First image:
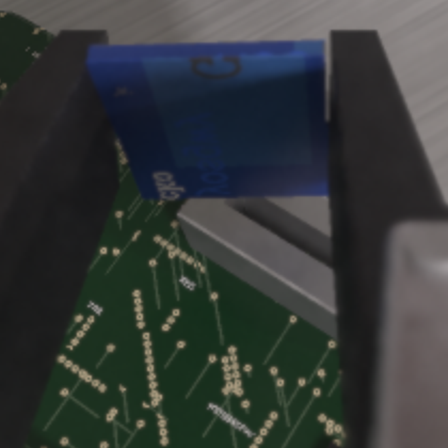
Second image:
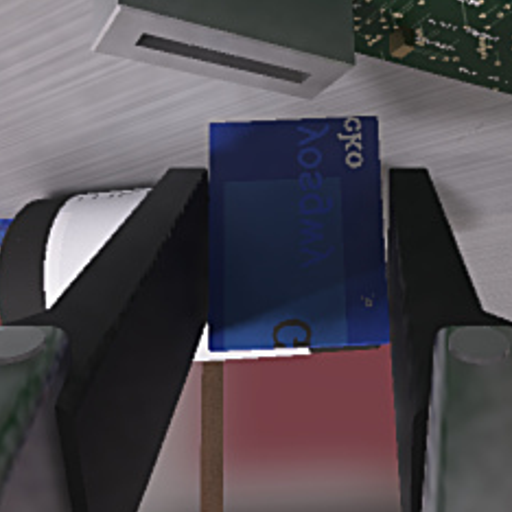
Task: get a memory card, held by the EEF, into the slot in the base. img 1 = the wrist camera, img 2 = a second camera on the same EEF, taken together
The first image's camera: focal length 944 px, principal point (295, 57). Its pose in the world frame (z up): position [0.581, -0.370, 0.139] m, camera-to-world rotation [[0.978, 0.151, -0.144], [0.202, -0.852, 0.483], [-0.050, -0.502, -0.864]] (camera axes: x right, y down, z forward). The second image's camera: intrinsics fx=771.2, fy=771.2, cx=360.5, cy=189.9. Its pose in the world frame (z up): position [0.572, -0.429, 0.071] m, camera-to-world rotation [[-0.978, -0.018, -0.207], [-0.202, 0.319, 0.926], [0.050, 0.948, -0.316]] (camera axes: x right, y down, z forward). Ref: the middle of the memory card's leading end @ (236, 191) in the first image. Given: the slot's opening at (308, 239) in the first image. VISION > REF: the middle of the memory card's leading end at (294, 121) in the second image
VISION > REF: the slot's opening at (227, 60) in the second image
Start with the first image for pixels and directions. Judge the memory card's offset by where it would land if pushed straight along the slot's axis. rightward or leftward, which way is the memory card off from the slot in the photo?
leftward
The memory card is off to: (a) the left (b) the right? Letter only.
a
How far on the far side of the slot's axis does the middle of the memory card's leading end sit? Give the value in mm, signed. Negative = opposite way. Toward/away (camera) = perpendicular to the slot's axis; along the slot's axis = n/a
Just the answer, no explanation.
5.5
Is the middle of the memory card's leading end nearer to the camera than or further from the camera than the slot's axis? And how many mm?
further, 5.5 mm
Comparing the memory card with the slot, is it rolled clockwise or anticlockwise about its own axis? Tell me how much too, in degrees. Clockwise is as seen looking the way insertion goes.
anticlockwise, 33.1°
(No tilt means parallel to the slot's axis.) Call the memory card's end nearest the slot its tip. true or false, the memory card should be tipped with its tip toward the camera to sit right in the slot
false
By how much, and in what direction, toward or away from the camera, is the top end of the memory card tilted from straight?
3.8° away from the camera
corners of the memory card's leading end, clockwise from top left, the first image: (144, 185), (330, 181), (330, 196), (143, 200)
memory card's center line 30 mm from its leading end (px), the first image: (207, 60)
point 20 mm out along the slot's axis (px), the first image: (302, 181)
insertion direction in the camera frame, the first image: [0.05, 0.50, 0.86]
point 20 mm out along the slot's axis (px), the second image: (227, 193)
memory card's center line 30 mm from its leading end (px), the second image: (299, 332)
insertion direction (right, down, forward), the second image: [-0.05, -0.95, 0.32]
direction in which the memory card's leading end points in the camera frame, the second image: [-0.05, -0.97, 0.25]
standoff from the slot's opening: 8.2 mm
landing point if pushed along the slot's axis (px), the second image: (292, 69)
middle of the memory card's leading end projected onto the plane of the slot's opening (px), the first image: (243, 213)
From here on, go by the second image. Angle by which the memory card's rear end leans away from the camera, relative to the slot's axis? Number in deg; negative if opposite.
3.9
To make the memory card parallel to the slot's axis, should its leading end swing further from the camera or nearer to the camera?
further
